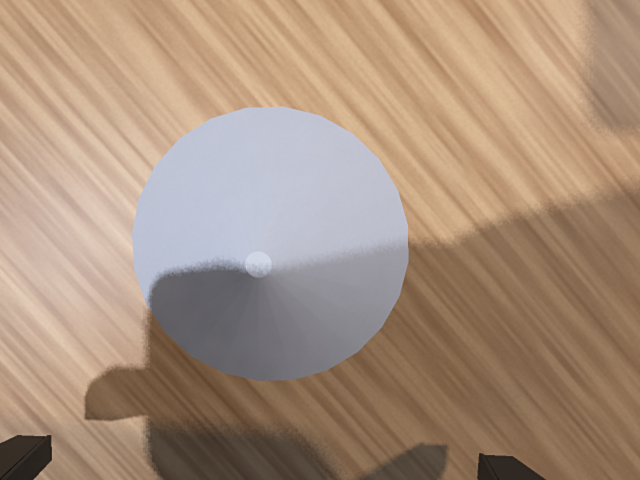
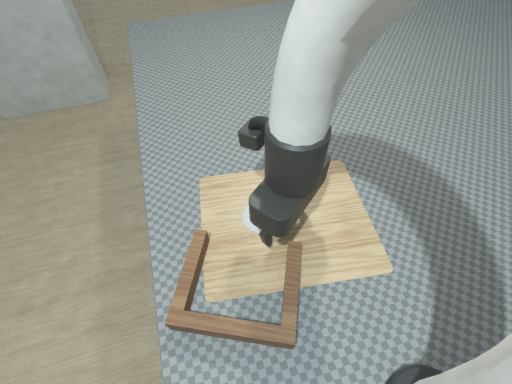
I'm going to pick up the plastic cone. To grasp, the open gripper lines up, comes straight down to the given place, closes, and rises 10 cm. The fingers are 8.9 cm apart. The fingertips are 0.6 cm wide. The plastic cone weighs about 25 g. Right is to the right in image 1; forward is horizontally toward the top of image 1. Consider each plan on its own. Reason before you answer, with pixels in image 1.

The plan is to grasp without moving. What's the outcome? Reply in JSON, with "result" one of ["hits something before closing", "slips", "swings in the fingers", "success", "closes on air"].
Open fingertips: (52, 447) and (477, 465)
Their height above the table: 1.6 cm
Way in: clear.
Between the pads: nothing. They close 2.7 cm to the side of it.
Answer: {"result": "closes on air"}

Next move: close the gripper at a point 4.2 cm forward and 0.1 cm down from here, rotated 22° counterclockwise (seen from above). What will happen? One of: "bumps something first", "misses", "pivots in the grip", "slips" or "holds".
Open fingertips: (58, 326) and (470, 180)
Their height above the table: 1.5 cm
Way in: clear.
The fingers overlap it by 0.9 cm from their tips.
They meet a corner or a slope.
That's too steep for friction to hold.
Answer: slips
